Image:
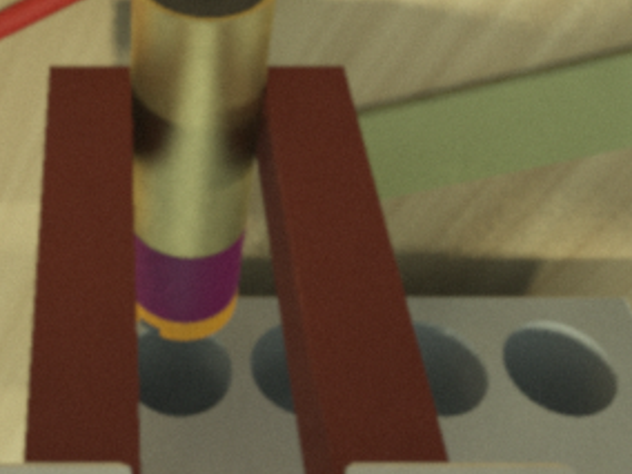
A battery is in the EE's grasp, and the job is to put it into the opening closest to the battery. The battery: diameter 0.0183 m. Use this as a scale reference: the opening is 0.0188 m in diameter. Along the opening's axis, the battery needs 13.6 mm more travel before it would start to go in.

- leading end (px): (180, 295)
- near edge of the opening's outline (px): (174, 416)
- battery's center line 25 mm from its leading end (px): (188, 193)
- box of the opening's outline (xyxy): [123, 322, 232, 416]
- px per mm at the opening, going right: 5.8
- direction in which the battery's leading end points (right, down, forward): [0.00, 0.76, 0.65]
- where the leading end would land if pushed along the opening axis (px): (177, 342)
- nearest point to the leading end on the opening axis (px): (181, 320)
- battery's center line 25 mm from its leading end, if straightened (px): (188, 193)
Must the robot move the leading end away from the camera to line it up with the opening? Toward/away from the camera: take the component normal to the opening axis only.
no
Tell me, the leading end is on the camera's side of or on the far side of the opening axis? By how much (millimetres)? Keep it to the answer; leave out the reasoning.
5 mm to the far side
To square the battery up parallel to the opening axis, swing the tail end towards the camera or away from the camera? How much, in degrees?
0.1 deg towards
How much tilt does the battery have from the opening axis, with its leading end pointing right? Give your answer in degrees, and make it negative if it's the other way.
0.0
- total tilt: 0.2 deg
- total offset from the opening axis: 5 mm
